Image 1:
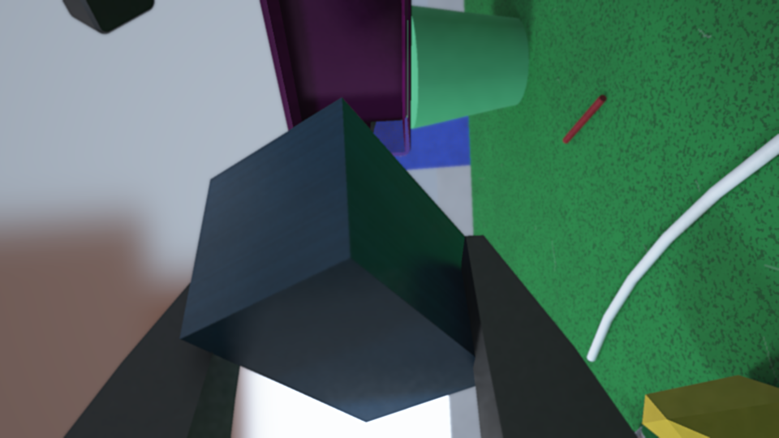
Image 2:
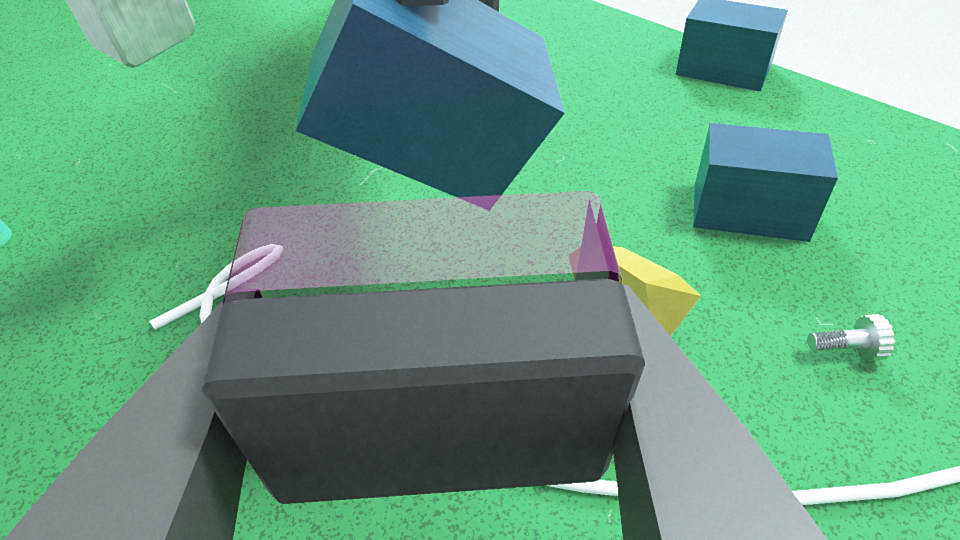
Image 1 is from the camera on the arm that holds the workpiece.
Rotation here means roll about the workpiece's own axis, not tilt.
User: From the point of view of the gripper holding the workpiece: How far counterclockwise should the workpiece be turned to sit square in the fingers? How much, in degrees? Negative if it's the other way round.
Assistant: -31.3
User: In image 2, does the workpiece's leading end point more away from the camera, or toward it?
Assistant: toward
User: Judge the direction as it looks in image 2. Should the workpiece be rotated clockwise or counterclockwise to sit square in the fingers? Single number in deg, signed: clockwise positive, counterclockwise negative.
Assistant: -31.3
